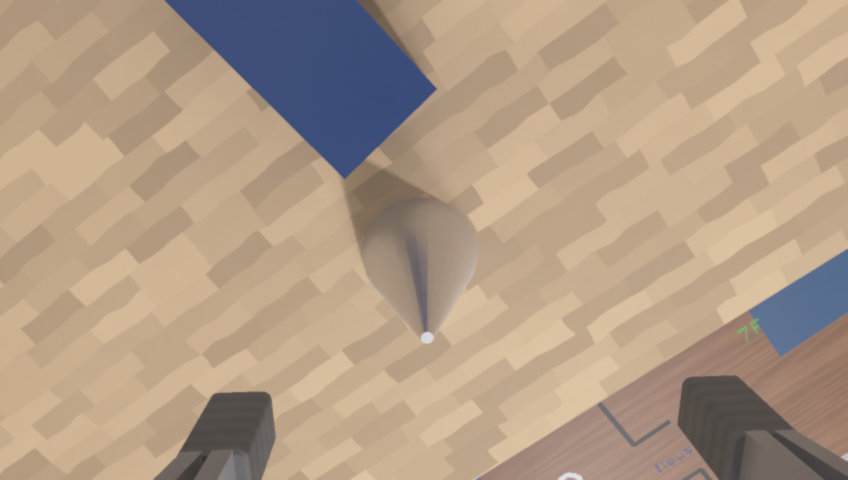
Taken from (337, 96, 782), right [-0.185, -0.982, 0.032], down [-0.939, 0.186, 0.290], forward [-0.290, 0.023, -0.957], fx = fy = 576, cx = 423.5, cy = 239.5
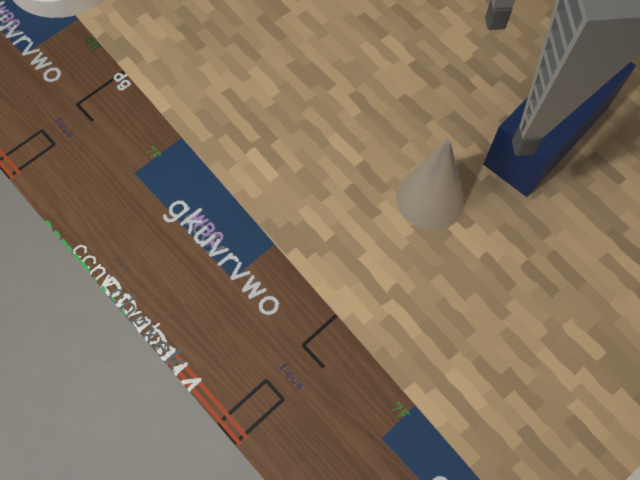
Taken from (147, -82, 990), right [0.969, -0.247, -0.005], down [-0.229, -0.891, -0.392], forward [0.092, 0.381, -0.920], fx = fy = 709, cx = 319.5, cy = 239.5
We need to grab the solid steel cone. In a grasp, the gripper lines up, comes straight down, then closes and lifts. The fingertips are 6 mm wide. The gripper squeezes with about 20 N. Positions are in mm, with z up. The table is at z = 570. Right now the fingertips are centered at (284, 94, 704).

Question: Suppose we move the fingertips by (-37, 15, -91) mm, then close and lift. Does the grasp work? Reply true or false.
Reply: false

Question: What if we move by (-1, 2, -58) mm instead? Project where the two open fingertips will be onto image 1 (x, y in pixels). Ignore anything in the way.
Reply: (316, 285) and (566, 278)

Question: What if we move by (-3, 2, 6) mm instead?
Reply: (256, 463) and (685, 447)

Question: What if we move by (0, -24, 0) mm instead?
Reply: (427, 388) and (831, 374)

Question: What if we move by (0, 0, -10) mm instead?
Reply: (287, 382) and (652, 370)
